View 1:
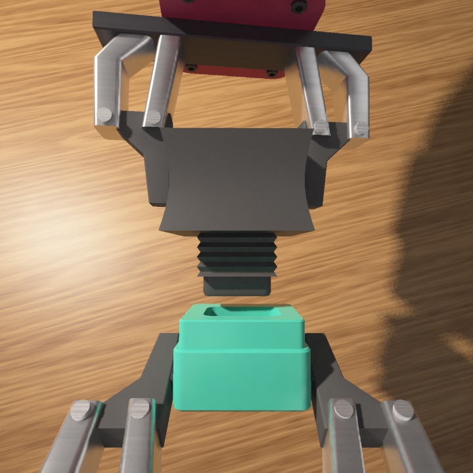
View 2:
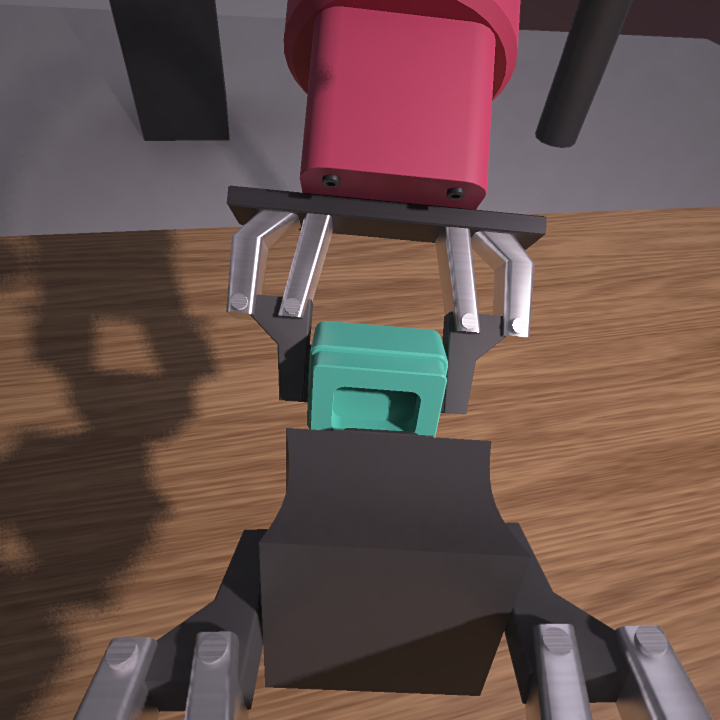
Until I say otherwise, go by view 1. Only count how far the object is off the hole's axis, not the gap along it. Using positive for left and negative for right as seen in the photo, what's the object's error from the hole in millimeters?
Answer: +2 mm
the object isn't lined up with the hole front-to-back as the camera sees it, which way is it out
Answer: back, away from the camera
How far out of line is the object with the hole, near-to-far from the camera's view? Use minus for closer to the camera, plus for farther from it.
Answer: +9 mm
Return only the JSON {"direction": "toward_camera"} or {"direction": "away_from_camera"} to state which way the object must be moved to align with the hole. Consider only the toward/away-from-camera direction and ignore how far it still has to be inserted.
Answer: {"direction": "toward_camera"}
